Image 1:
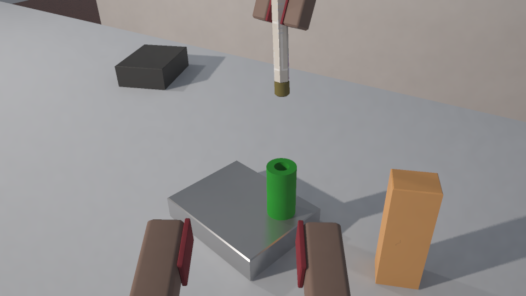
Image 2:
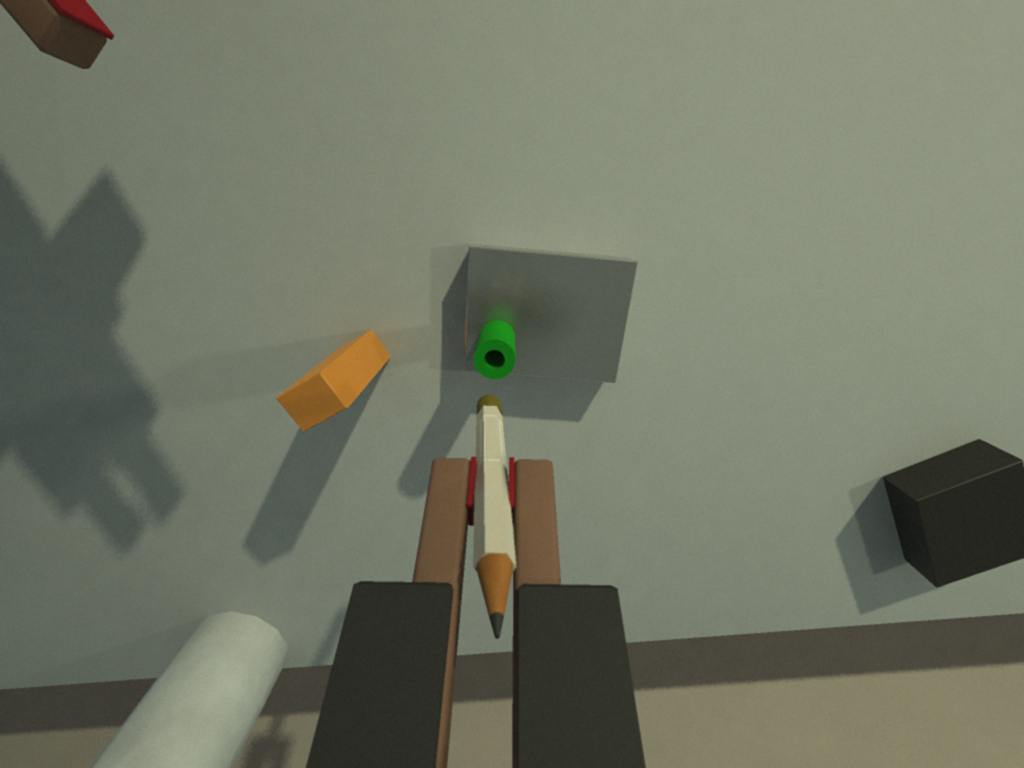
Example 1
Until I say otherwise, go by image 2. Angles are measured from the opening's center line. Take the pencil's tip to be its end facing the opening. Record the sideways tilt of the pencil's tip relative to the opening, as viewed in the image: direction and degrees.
Left, 4°
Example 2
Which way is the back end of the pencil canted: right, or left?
It's canted right.
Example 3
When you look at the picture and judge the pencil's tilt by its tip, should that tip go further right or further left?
The tip should go further right.
